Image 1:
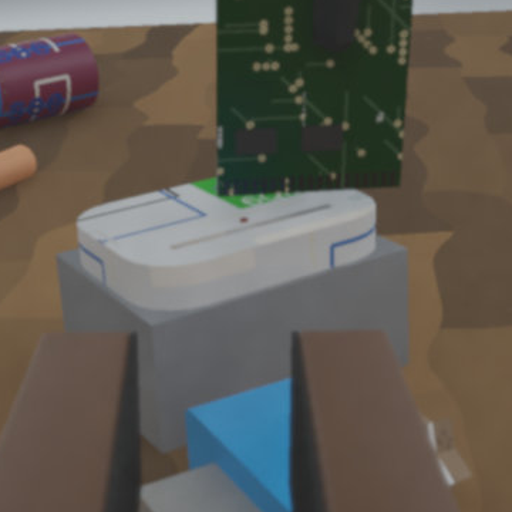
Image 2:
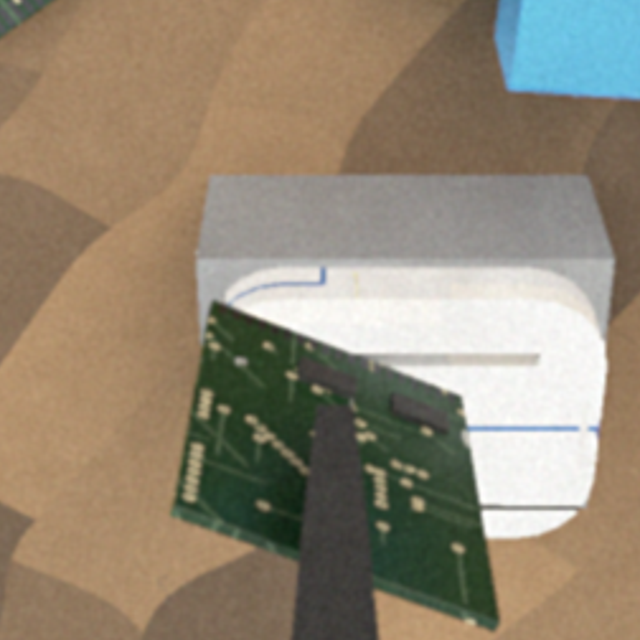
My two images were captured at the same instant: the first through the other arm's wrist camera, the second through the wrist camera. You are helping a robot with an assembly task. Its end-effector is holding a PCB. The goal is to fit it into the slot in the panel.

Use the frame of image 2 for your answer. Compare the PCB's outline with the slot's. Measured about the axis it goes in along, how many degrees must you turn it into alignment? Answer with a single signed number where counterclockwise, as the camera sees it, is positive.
+23 degrees

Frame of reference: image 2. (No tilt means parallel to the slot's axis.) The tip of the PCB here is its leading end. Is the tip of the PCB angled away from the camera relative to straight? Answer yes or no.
yes

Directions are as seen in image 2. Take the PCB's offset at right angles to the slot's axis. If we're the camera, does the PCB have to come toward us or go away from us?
away from us

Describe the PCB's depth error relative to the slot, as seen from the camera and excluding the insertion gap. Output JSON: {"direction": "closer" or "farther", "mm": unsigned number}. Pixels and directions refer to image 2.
{"direction": "closer", "mm": 7}

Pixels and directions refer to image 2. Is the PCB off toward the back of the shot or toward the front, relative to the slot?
Toward the front

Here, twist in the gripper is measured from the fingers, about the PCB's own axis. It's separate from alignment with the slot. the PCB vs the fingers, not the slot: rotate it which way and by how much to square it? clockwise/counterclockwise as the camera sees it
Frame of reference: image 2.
counterclockwise, 23°

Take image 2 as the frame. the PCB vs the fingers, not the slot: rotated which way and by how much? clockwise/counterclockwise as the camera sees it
clockwise, 23°

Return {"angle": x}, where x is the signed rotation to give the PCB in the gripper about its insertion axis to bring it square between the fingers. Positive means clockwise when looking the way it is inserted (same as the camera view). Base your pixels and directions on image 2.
{"angle": -23}

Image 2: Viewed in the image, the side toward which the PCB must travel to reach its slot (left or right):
Right
